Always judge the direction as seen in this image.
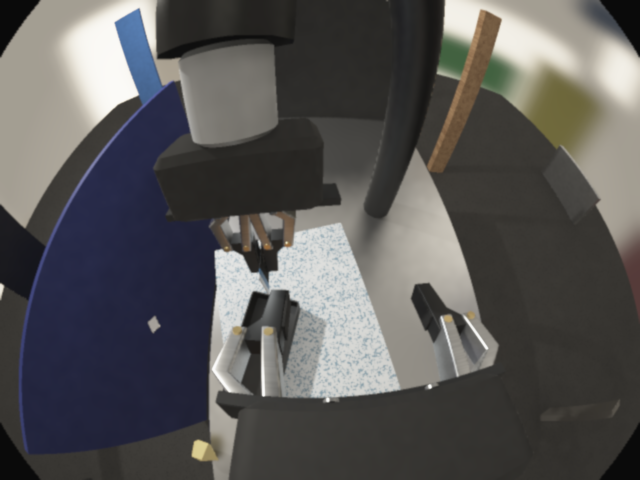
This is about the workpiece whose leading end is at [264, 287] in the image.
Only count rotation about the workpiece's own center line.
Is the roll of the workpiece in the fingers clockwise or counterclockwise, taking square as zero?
counterclockwise
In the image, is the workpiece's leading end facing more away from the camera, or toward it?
toward
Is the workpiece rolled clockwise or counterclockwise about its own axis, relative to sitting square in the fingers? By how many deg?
counterclockwise, 9°
